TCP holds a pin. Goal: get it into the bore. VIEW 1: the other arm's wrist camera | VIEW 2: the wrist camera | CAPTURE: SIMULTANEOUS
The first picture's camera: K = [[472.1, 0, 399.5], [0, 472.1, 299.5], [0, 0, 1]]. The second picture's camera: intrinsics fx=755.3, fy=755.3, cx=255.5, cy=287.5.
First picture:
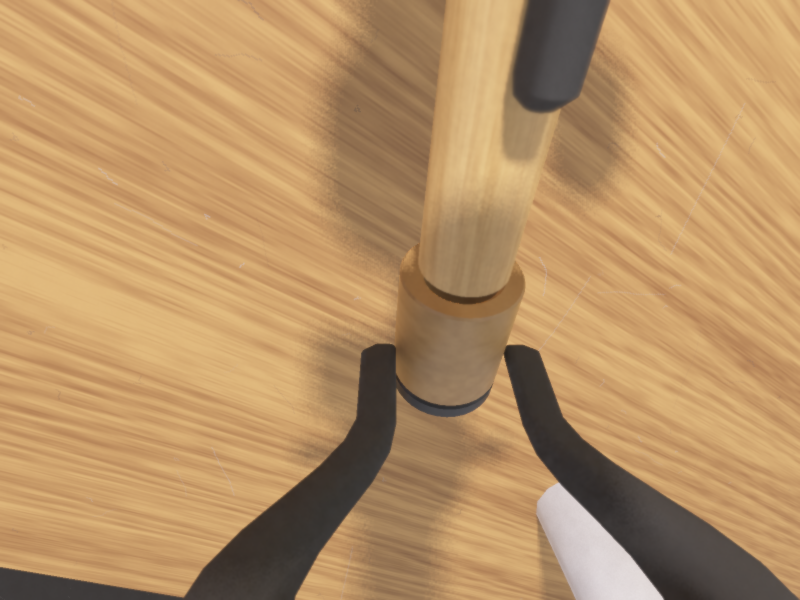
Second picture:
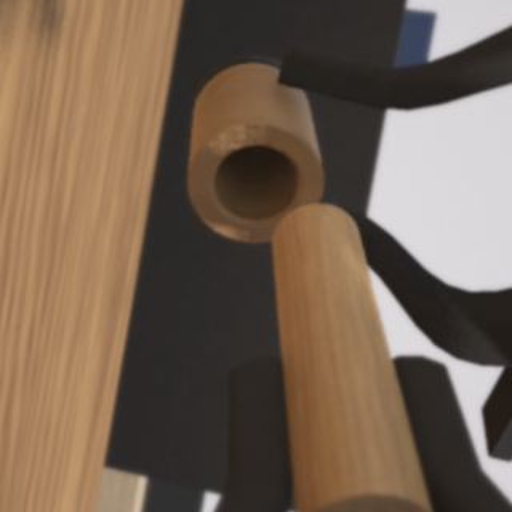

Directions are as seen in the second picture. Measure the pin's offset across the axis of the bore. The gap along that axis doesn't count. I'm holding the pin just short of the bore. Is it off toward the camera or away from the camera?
It's off away from the camera.
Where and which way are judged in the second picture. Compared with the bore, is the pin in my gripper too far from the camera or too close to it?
It's too far from the camera.
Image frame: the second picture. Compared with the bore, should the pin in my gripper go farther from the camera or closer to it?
It should go closer to the camera.
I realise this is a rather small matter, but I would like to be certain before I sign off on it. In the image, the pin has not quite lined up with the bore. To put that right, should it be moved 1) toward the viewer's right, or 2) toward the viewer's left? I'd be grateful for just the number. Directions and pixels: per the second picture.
2
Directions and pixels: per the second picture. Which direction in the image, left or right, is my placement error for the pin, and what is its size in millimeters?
Right, 8 mm
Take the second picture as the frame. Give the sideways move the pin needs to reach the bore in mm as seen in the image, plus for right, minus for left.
-8 mm
